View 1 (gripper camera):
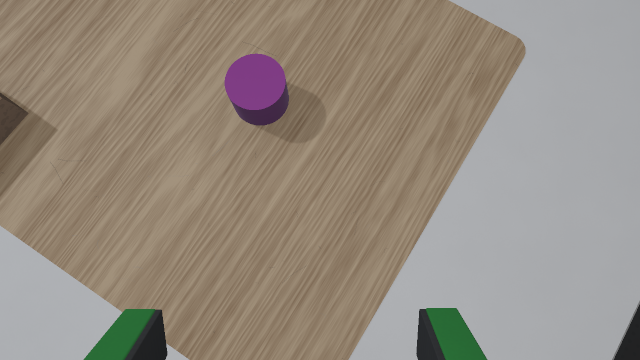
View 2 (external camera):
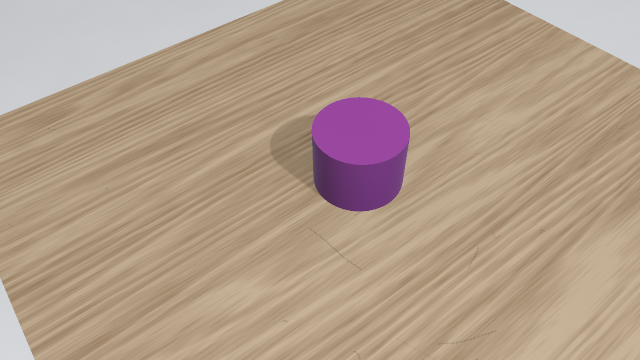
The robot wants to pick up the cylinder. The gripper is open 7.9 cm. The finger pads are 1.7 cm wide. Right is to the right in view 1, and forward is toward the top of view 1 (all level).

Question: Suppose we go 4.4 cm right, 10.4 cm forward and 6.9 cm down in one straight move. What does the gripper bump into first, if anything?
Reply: Nothing
